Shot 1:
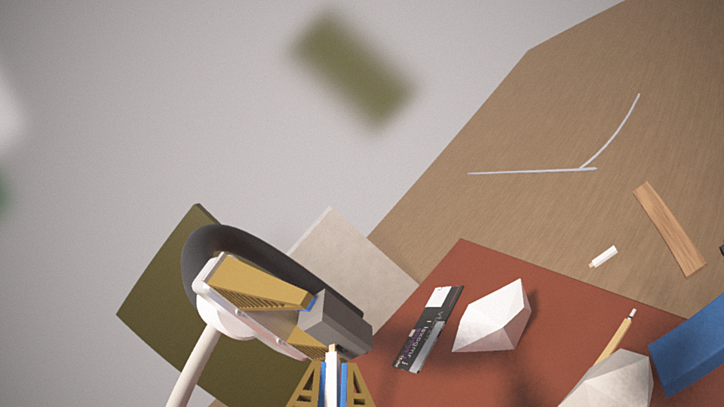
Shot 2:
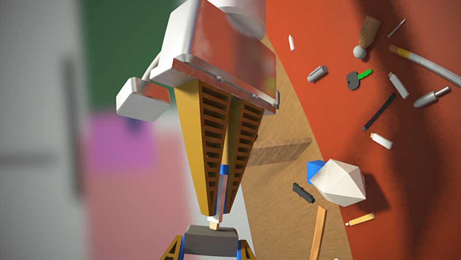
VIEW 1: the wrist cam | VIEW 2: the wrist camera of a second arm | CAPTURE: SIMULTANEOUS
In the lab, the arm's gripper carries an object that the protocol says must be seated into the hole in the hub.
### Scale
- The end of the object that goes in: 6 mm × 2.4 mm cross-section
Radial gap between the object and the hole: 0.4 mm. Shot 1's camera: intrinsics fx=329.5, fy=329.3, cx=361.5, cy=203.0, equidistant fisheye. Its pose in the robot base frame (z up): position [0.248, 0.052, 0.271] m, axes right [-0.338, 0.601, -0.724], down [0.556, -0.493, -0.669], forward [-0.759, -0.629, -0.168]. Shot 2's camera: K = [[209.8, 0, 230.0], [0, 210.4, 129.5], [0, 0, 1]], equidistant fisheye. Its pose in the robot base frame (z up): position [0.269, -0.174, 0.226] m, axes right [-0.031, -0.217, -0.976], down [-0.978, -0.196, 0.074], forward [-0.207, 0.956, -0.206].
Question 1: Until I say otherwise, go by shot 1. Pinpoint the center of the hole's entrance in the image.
(340, 349)

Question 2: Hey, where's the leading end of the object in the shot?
(333, 347)

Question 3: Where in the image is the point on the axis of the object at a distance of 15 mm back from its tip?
(333, 376)

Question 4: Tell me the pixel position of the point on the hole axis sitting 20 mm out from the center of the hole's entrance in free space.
(339, 387)

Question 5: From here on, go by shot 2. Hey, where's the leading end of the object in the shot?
(213, 228)

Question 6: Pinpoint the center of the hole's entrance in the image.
(219, 230)

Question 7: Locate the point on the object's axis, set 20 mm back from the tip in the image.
(217, 197)

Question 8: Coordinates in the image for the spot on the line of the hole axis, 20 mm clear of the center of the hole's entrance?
(221, 199)

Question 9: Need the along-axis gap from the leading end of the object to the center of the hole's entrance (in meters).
0.0010

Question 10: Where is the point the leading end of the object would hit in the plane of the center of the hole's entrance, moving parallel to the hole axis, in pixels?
(213, 230)

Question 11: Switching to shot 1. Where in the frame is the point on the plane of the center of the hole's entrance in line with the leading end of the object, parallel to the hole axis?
(333, 345)

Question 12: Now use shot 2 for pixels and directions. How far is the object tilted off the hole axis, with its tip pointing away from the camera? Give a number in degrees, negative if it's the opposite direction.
0.0

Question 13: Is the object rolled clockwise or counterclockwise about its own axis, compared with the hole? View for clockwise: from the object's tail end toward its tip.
clockwise

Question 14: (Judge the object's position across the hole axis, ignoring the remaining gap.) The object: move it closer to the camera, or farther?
Farther

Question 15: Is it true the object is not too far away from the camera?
Yes

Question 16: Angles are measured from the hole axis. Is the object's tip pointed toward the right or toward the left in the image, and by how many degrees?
Toward the left, 3.1°

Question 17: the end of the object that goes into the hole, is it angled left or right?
left
